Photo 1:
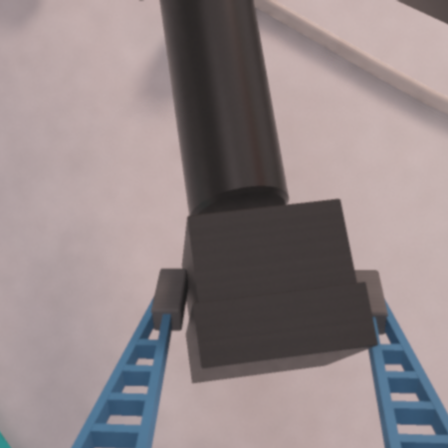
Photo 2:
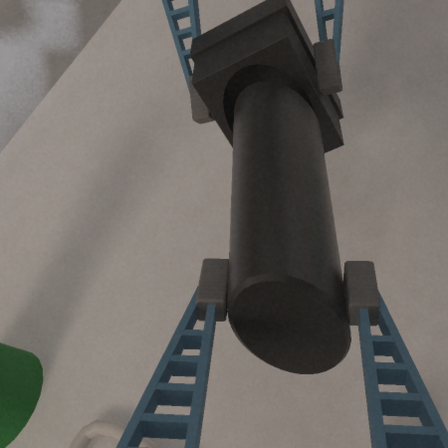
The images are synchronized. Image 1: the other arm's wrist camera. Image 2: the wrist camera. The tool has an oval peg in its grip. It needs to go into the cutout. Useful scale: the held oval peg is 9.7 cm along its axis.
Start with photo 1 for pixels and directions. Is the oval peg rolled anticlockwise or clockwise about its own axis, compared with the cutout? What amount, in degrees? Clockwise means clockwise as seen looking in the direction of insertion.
4 degrees anticlockwise
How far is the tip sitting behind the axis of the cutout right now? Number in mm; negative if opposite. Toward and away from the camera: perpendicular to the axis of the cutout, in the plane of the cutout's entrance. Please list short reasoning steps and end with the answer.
Photo 1: tip at (239, 214), cutout at (251, 234)
Photo 2: tip at (277, 125), cutout at (269, 115)
Let g be the gap along the axis, d the offset away from photo 1's camera, and s the offset to the right in photo 1
s ≈ -2.4 mm
In photo 1 it looks 5.9 mm out along the axis: 0.97 g - 0.25 d = 5.9
In photo 2 it looks 3.8 mm out along the axis: 0.5 g + 0.83 d + 0.23 s = 3.8
Solving: g = 6.4 mm, d = 1.4 mm
=> 1.4
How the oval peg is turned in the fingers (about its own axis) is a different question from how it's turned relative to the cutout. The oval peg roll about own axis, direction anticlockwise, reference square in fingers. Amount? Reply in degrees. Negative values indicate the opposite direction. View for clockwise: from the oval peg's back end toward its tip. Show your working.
Across its tip, its midline runs from (195, 218) to (282, 210)
Square in the fingers, that would run from (198, 224) to (281, 204)
So it's rolled about 30° anticlockwise
=> 30
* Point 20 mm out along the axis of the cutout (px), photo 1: (240, 165)
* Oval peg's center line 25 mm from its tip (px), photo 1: (226, 131)
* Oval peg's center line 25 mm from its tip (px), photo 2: (280, 165)
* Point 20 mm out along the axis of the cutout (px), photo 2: (271, 145)
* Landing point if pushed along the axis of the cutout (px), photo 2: (277, 116)
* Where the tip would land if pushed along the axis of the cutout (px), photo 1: (242, 237)
